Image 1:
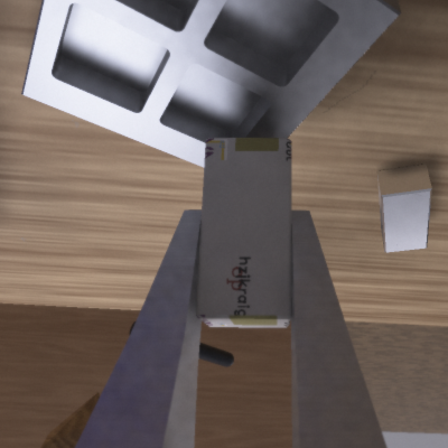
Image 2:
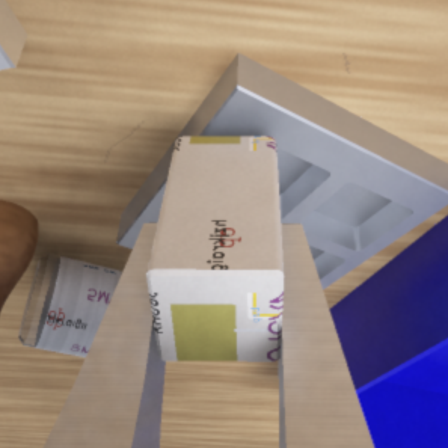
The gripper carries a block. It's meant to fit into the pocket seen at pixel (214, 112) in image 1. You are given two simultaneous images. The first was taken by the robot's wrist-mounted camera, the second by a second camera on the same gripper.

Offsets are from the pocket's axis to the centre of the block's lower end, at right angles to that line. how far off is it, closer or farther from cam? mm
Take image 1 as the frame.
farther, 8.2 mm
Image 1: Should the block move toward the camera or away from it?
toward
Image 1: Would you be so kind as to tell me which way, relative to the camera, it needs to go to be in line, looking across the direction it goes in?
Toward the camera
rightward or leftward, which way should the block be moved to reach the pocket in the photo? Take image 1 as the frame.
leftward
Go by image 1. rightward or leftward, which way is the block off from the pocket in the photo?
rightward
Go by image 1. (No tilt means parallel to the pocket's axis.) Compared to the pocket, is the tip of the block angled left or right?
Left.
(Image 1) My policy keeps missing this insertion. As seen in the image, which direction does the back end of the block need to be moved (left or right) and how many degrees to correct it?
Left, 2 degrees
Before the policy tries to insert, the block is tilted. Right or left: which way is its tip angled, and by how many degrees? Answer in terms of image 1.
Left, 2 degrees
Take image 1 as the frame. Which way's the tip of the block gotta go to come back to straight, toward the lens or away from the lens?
Away
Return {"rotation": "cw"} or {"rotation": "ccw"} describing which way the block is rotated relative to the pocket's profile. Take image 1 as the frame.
{"rotation": "ccw"}
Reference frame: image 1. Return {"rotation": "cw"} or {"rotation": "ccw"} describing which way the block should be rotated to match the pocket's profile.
{"rotation": "cw"}
